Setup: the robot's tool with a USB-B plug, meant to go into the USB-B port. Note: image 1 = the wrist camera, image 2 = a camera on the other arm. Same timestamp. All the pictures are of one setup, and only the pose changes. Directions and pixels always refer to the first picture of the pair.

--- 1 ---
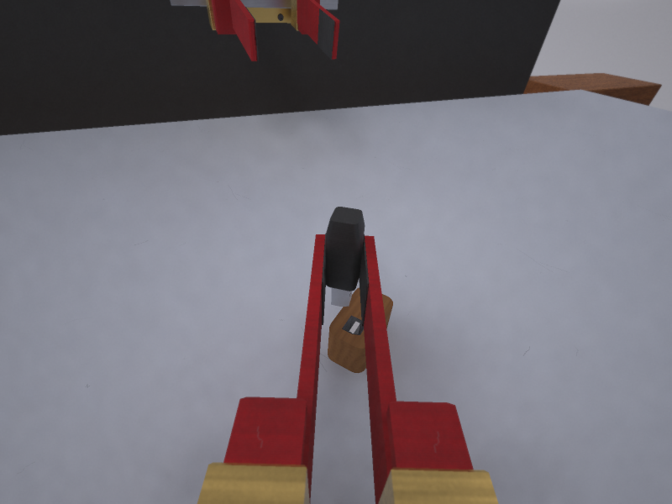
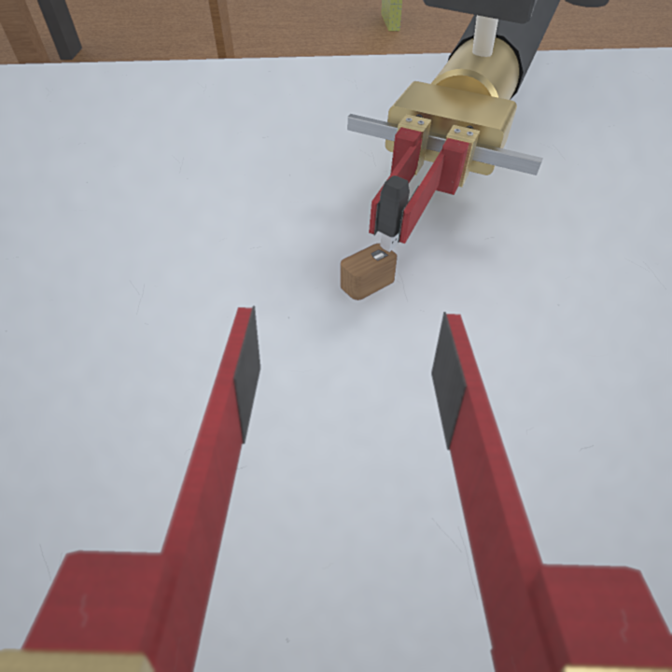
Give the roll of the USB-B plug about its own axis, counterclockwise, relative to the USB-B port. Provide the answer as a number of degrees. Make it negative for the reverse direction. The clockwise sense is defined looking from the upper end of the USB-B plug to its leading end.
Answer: 15

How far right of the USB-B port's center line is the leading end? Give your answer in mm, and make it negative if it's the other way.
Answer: -7.0

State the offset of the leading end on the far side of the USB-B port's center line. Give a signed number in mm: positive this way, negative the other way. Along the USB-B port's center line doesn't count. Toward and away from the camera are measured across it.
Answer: 3.5

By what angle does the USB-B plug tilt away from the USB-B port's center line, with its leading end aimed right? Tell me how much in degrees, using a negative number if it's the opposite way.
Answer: 2

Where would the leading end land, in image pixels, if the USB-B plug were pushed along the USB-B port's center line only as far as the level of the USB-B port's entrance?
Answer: (340,317)

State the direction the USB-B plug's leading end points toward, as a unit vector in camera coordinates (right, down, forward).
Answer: [-0.03, 0.79, 0.62]

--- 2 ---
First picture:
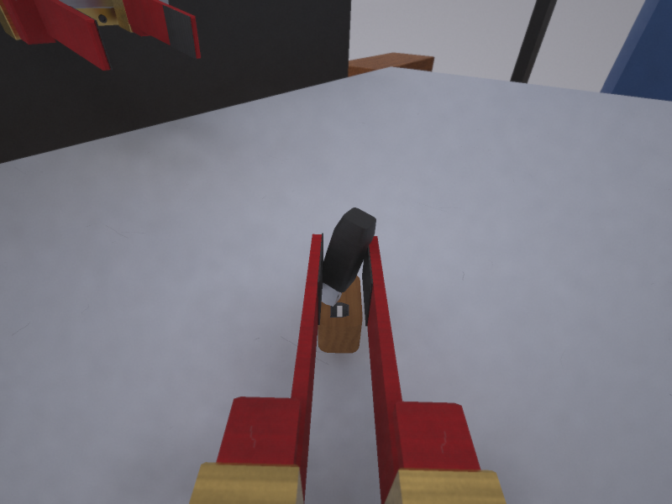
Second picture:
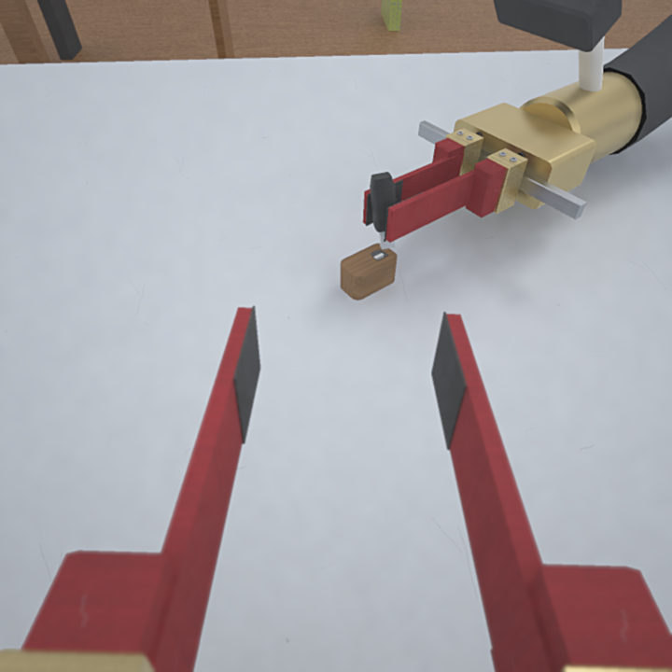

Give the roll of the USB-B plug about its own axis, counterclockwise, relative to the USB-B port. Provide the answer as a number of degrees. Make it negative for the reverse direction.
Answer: -29

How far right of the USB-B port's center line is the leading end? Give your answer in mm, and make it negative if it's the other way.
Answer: -4.8

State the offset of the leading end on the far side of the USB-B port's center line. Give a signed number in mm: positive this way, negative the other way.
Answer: -1.7

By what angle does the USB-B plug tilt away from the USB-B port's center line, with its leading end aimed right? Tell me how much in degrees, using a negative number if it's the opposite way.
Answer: -14

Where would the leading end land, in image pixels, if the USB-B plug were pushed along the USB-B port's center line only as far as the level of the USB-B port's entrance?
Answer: (328,312)

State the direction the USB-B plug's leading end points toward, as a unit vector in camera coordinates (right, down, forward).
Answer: [-0.27, 0.75, 0.61]

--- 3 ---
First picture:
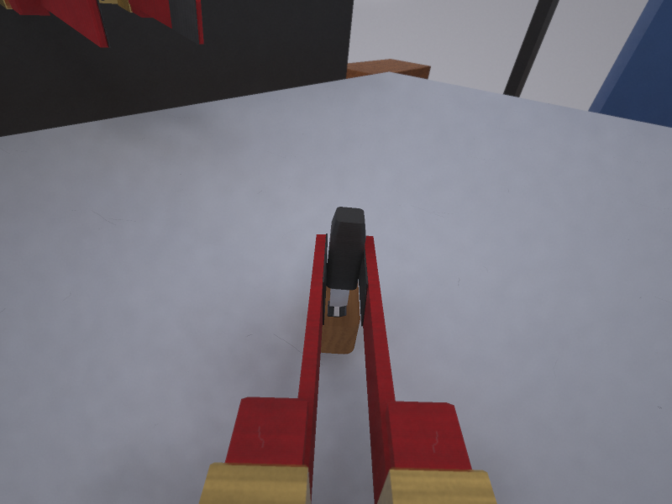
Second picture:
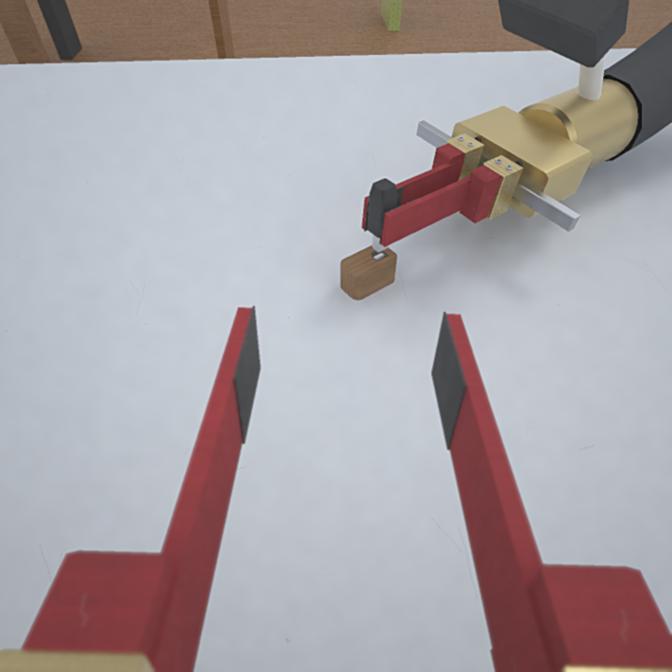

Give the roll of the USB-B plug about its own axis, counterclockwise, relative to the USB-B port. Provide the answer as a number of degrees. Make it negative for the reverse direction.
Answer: 0

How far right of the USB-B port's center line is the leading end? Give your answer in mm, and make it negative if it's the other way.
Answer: 0.0

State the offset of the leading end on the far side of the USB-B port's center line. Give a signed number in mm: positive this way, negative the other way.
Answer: 0.0

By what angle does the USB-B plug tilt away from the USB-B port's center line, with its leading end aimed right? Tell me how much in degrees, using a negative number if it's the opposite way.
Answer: 0

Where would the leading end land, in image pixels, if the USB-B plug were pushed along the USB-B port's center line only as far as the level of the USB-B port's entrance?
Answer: (337,309)

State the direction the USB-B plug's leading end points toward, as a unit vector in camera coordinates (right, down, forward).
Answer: [-0.09, 0.79, 0.61]

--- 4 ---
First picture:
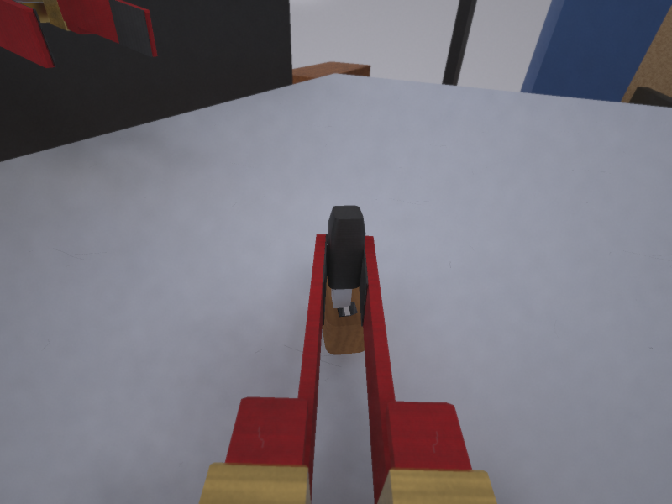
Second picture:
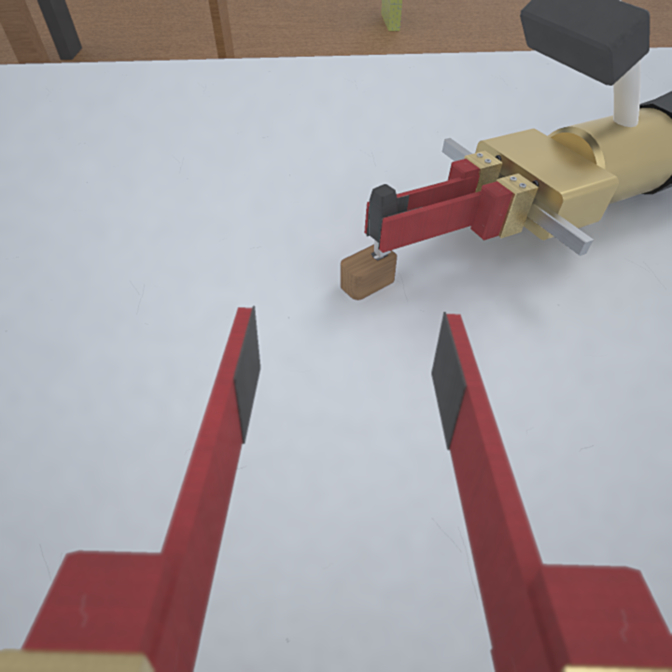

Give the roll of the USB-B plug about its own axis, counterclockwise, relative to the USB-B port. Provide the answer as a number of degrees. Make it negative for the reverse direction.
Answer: -2

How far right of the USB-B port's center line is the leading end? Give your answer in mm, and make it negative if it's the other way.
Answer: -2.7

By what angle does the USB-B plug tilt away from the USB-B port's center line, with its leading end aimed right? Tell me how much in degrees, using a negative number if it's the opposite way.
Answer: 0

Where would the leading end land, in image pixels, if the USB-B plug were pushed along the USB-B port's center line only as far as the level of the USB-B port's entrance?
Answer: (340,308)

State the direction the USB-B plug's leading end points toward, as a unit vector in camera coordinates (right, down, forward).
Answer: [-0.05, 0.82, 0.56]

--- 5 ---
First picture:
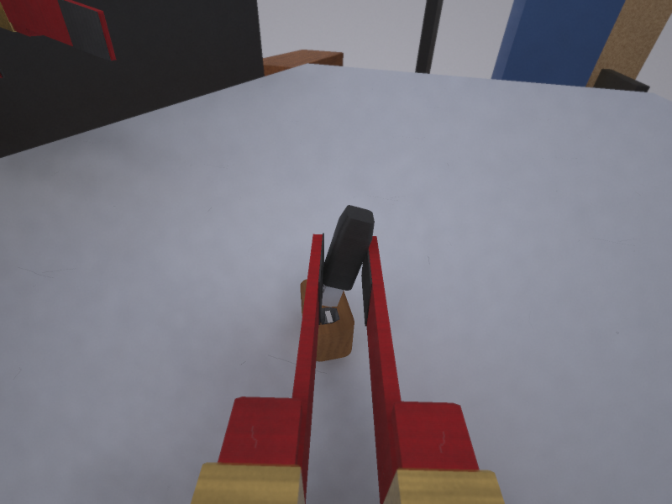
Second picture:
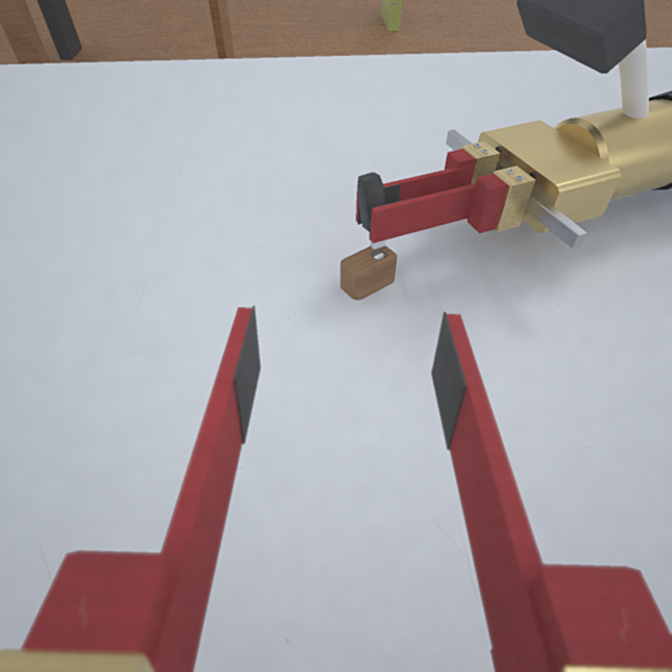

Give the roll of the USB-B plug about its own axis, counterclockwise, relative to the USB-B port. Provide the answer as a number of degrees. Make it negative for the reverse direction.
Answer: -14

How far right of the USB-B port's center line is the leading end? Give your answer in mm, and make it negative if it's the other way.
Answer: -0.2

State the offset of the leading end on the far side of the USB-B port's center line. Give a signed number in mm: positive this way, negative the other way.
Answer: 1.6

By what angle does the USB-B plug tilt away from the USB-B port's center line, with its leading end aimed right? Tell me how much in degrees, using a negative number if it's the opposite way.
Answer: -14

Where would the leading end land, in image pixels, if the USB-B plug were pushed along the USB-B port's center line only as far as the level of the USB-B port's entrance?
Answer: (328,312)

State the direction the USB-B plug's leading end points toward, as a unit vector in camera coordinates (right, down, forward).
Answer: [-0.28, 0.80, 0.54]

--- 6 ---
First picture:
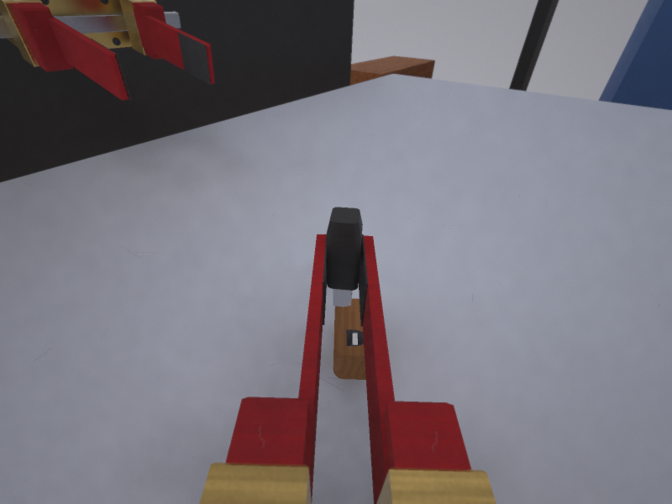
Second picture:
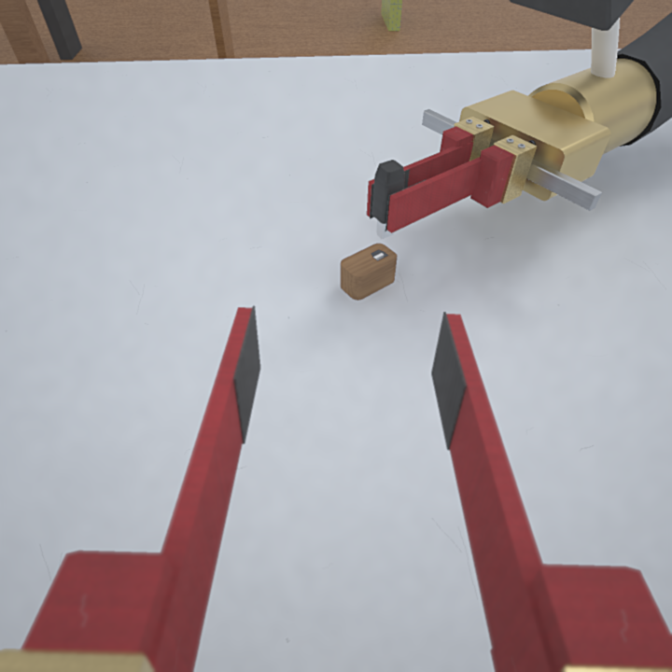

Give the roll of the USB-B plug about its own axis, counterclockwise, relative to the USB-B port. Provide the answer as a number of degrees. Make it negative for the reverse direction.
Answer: -6

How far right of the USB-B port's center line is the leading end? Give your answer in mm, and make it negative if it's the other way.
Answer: -6.7

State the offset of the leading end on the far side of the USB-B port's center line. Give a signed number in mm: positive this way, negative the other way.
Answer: 3.0

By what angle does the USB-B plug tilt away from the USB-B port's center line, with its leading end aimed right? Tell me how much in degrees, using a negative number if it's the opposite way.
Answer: 1

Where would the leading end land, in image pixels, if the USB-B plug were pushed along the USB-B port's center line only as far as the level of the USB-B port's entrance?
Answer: (341,331)

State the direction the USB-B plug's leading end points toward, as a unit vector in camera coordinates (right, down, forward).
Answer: [0.00, 0.79, 0.61]
